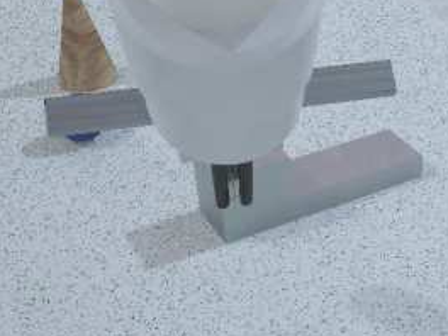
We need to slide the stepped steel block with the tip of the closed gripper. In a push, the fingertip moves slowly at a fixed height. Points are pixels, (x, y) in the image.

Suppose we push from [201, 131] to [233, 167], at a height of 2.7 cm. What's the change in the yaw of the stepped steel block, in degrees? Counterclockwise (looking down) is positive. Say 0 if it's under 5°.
24
